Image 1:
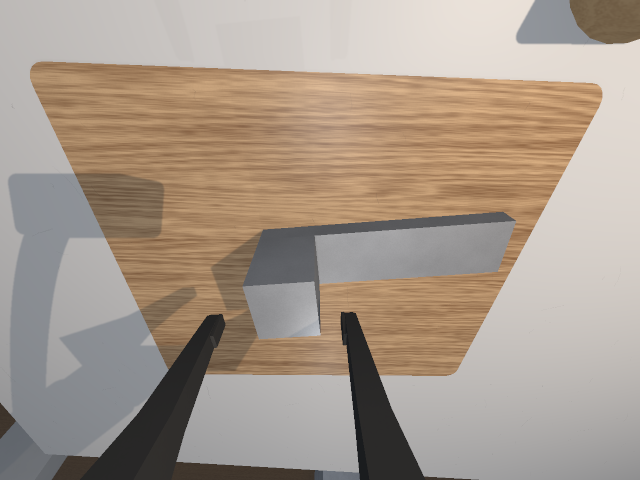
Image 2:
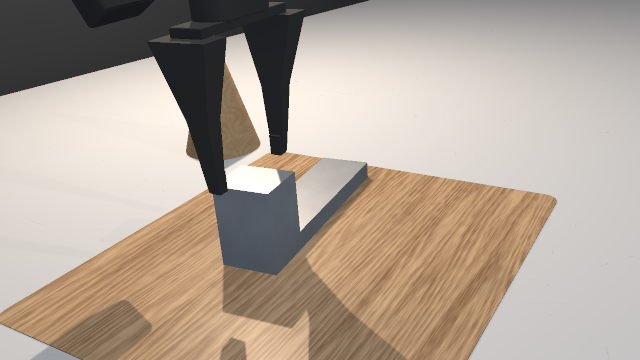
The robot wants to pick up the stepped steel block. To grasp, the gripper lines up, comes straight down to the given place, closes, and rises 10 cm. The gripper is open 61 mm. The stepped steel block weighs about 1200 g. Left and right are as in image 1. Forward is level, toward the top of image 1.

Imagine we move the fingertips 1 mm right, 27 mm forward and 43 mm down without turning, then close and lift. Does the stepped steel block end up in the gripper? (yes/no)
no

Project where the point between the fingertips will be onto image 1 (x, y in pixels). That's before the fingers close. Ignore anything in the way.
(289, 231)

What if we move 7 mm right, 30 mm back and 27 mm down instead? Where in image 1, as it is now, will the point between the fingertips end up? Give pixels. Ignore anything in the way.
(301, 316)
